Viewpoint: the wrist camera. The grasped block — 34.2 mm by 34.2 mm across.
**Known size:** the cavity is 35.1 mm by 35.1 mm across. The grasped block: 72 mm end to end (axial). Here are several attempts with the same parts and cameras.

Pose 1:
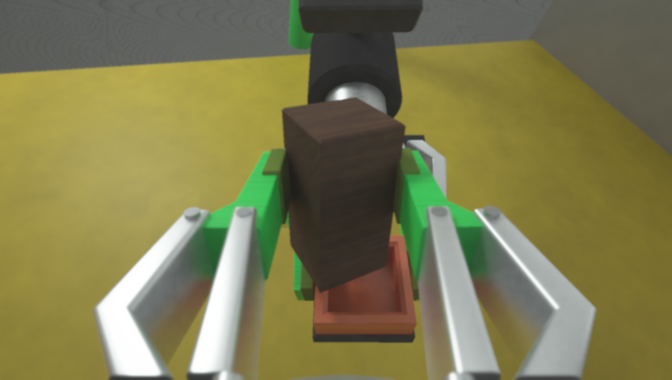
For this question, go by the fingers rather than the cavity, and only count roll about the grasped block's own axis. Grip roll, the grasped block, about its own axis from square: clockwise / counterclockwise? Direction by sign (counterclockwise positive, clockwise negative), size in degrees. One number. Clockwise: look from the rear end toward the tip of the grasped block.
29

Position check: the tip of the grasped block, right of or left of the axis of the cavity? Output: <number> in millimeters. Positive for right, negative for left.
-13.3

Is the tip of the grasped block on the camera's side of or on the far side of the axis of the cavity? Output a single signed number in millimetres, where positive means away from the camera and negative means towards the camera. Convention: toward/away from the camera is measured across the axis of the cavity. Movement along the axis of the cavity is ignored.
4.9

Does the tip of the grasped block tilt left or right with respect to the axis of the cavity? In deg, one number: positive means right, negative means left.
-1

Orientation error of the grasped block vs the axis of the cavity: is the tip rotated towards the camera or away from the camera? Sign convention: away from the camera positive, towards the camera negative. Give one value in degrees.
-18
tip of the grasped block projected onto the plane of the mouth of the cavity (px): (336, 265)
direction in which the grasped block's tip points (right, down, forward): [-0.02, 0.84, 0.54]

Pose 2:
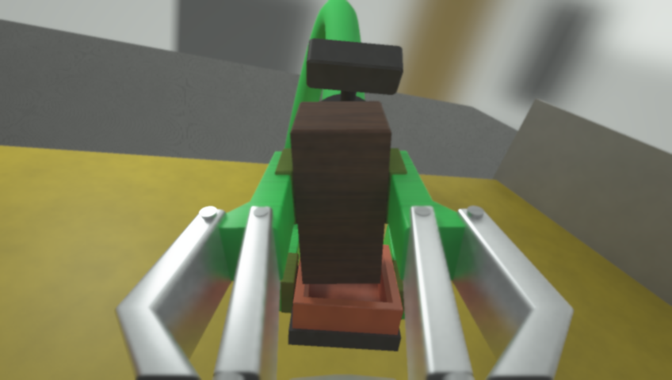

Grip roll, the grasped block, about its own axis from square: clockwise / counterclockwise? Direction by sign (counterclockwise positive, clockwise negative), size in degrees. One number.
0

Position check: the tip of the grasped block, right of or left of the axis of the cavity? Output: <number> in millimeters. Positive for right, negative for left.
-3.6

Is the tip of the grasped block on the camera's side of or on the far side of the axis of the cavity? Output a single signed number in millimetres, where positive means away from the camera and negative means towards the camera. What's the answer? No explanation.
2.0

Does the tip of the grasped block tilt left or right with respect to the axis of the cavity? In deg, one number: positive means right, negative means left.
5

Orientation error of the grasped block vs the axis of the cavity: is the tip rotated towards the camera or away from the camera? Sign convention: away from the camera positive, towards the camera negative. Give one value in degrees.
4
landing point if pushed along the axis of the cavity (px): (340, 266)
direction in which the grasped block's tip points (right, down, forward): [0.01, 0.86, 0.51]

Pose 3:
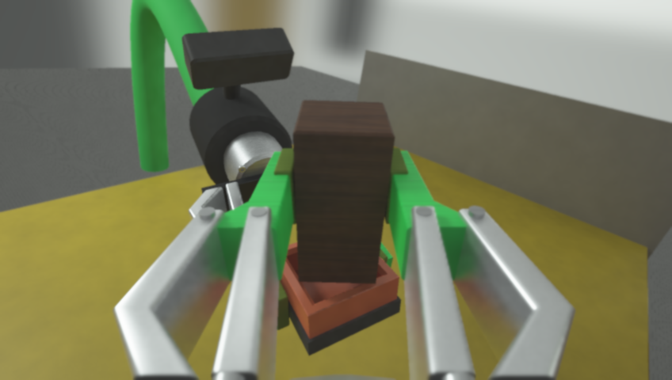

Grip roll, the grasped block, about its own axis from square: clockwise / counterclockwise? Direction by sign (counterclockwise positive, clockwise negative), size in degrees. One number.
0

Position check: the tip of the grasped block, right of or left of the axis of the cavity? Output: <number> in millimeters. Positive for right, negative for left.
2.7

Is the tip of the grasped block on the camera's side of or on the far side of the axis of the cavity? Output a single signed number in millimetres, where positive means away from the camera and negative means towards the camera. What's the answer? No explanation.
-0.2

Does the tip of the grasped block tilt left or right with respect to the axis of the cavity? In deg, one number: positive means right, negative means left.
-2

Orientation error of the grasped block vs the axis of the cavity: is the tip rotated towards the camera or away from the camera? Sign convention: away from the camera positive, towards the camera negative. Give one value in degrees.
2
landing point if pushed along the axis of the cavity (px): (337, 262)
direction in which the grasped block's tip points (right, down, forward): [-0.03, 0.84, 0.54]
